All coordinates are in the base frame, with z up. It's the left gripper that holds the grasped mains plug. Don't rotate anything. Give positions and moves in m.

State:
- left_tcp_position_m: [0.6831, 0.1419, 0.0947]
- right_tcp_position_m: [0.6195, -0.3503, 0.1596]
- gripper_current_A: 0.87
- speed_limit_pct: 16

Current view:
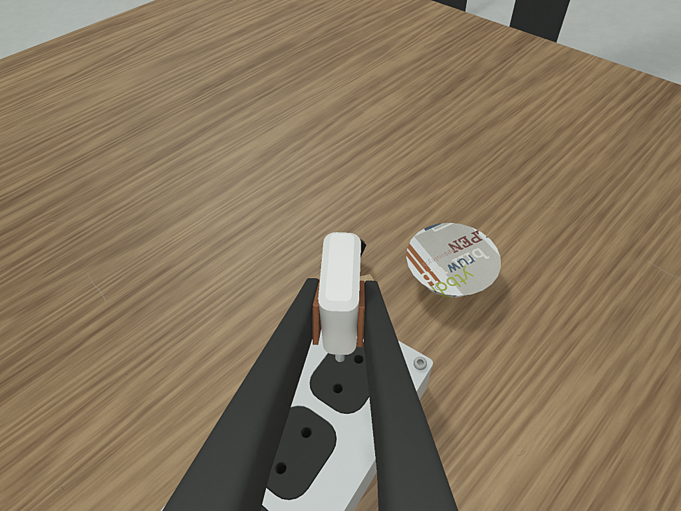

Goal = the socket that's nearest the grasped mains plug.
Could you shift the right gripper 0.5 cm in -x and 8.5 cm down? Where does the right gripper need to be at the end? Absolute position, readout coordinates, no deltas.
[0.6145, -0.3503, 0.0746]
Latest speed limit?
16%
